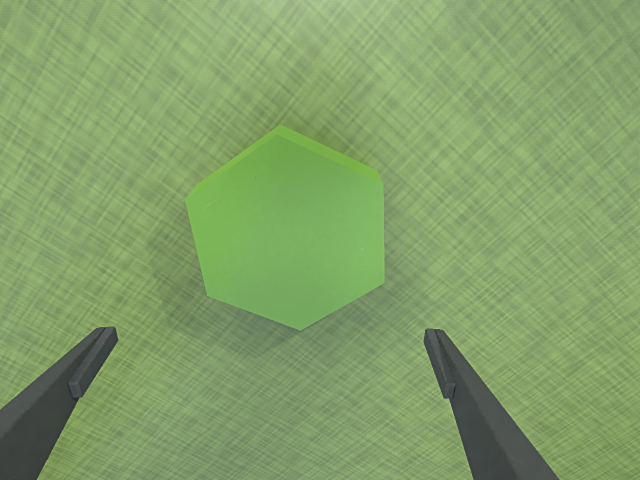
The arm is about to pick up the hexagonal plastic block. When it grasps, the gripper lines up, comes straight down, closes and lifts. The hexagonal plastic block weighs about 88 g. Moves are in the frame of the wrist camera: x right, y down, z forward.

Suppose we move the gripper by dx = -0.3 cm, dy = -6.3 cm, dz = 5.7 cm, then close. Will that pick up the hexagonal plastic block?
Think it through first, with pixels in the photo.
Open fingertips: (178, 142) and (380, 145)
Their height above the table: 0.5 cm
Way in: clear.
The fingers overlap it by 1.4 cm from their tips.
They meet a corner or a slope.
That's too steep for friction to hold.
Answer: No.
